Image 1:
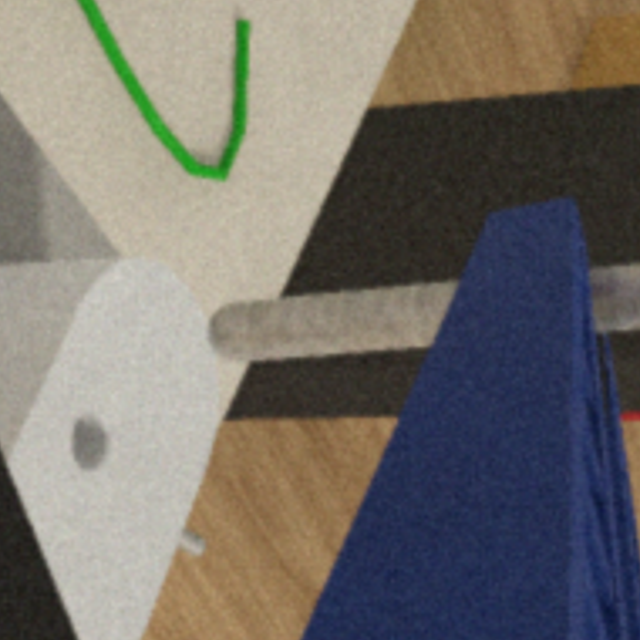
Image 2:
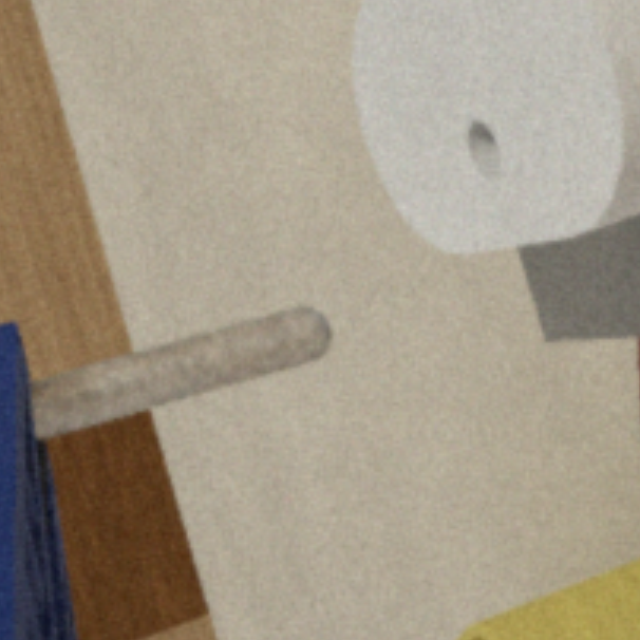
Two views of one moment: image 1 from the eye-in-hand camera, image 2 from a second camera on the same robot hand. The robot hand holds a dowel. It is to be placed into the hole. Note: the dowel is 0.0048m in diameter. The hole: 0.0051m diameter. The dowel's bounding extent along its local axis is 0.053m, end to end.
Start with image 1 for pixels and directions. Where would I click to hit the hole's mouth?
(91, 440)
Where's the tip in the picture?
(210, 334)
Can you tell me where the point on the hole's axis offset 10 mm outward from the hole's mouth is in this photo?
(189, 439)
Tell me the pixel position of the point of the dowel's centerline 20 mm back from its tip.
(442, 313)
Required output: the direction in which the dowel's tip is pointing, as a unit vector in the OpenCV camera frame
[-0.96, 0.09, 0.27]
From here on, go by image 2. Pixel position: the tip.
(329, 327)
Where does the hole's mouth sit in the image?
(481, 151)
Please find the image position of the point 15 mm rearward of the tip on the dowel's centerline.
(158, 375)
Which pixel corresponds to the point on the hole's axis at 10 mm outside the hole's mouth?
(374, 187)
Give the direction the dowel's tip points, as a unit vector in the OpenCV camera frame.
[0.96, -0.27, 0.10]
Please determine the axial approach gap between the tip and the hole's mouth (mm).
15.9
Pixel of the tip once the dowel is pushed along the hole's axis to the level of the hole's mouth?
(496, 269)
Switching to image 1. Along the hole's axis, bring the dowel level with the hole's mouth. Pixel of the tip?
(48, 340)
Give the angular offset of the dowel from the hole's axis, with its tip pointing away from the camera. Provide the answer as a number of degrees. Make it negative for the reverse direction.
-5
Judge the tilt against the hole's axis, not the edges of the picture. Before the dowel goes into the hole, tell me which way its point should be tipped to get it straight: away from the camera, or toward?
Away
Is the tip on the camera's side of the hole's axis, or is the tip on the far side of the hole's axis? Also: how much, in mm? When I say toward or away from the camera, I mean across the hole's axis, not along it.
5.9 mm to the camera's side
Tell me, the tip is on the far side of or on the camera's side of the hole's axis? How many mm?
5.9 mm to the camera's side
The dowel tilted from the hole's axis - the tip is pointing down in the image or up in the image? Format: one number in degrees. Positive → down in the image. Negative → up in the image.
3
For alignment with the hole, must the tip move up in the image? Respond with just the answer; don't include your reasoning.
no
